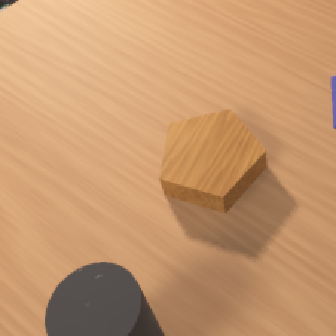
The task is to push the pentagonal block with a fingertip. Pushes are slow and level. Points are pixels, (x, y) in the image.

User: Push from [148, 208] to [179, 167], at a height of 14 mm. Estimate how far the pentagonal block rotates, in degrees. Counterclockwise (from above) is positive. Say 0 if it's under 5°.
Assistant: -16
